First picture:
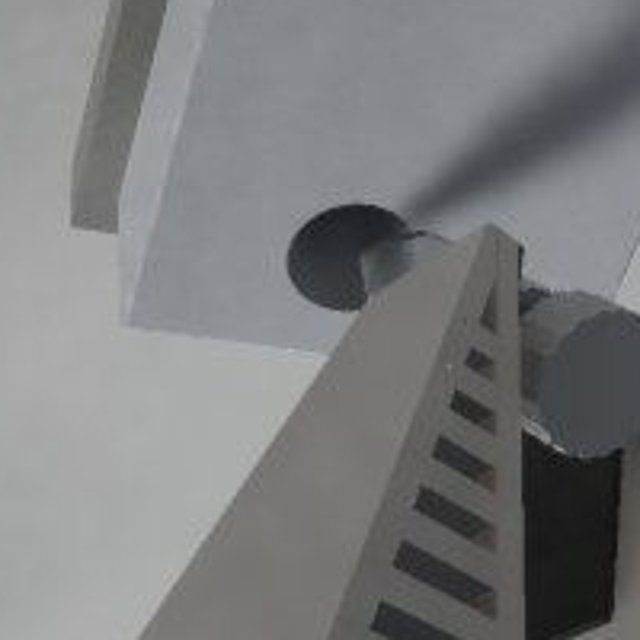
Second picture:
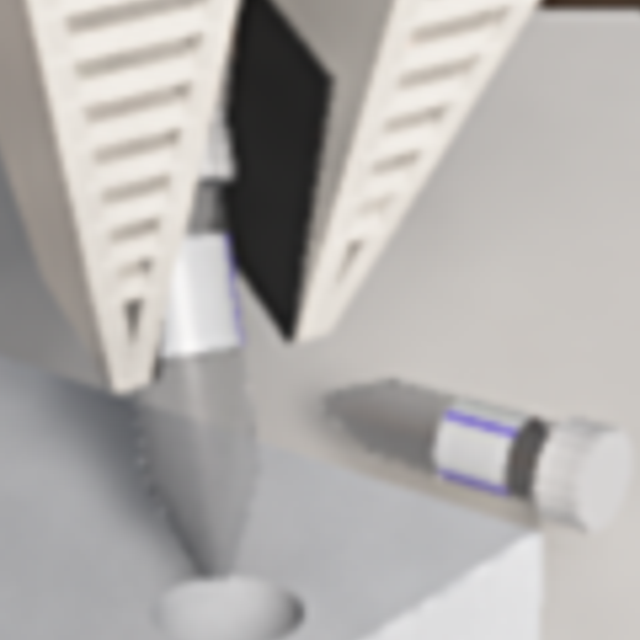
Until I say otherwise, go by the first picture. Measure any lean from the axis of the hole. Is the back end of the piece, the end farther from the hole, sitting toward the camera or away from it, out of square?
Toward the camera
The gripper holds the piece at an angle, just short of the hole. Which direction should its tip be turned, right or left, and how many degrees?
Right, 22 degrees
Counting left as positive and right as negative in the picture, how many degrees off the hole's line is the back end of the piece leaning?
-22°
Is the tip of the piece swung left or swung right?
It's swung left.
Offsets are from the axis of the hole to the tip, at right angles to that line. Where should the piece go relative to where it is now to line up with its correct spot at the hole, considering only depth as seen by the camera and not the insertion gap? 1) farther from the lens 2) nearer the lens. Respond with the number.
1
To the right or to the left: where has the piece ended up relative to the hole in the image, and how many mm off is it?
To the right, 1.7 mm
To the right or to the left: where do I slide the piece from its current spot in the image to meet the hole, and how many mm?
To the left, 1.7 mm
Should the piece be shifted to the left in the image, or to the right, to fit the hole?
It should be shifted to the left.
